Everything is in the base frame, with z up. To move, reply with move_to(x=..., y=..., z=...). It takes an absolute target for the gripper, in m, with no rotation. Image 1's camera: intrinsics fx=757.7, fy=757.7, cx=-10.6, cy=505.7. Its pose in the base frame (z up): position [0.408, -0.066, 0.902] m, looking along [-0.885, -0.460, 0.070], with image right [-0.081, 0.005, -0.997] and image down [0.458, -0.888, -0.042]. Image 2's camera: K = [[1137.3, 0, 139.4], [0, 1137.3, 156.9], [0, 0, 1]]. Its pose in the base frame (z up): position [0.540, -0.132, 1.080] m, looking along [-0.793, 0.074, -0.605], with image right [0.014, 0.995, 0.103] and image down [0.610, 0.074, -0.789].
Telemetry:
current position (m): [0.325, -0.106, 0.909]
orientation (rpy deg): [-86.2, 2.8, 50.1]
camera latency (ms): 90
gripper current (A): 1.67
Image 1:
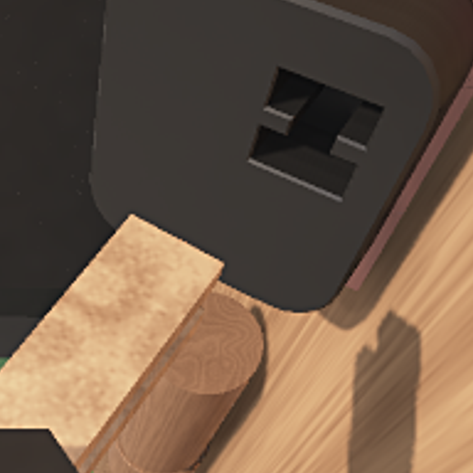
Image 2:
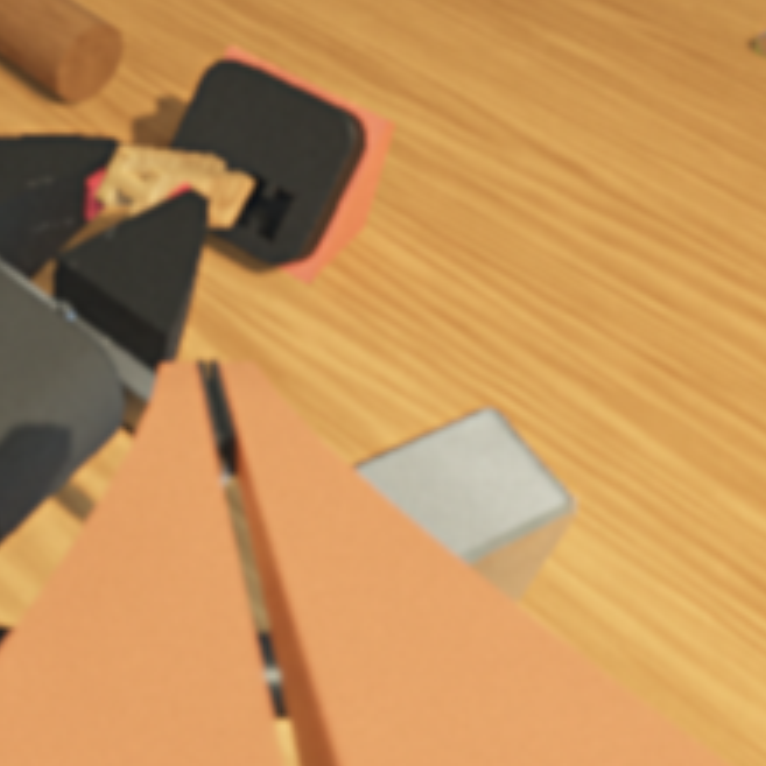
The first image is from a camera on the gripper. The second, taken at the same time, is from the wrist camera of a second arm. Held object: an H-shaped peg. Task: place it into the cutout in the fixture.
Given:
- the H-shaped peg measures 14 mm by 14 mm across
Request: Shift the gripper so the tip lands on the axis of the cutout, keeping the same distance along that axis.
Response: move_to(x=0.327, y=-0.108, z=0.905)
